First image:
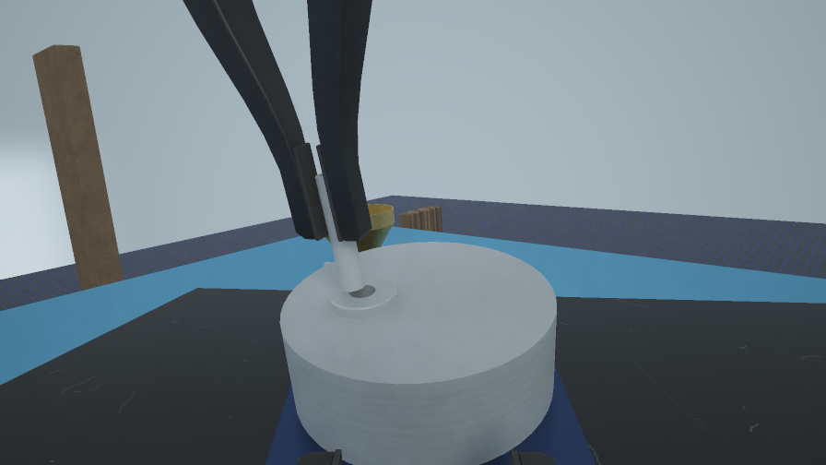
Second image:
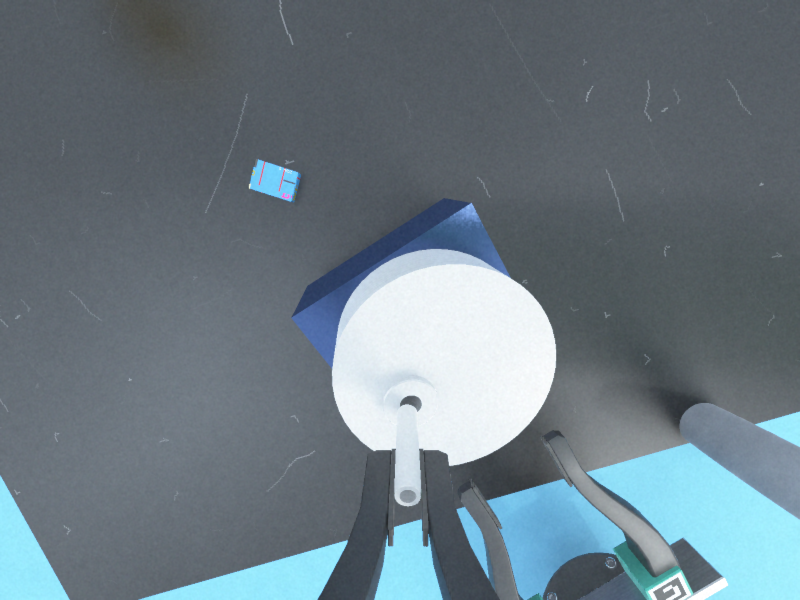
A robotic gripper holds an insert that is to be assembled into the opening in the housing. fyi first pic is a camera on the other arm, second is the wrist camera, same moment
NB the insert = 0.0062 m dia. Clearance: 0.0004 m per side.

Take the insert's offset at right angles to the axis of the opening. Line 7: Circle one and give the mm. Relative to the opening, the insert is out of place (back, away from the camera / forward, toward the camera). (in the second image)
Back, away from the camera, 1 mm
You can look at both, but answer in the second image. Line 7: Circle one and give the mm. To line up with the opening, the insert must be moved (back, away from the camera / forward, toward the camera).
Forward, toward the camera, 1 mm
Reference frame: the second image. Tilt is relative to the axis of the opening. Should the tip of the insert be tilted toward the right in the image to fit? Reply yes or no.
no
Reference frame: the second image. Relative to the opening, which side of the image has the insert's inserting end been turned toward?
Right
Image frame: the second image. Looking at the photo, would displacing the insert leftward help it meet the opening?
No
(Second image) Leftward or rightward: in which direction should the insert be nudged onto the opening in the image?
Rightward
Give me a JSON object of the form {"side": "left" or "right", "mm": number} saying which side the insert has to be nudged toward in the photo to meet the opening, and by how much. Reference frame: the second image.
{"side": "right", "mm": 2}
